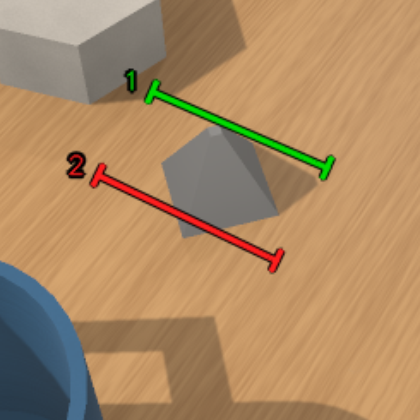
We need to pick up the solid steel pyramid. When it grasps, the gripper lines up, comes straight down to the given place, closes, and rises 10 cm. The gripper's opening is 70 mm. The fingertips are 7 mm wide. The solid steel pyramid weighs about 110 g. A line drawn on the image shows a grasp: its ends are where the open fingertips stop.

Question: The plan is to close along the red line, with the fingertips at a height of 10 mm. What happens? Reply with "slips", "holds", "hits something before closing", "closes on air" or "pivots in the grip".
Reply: closes on air
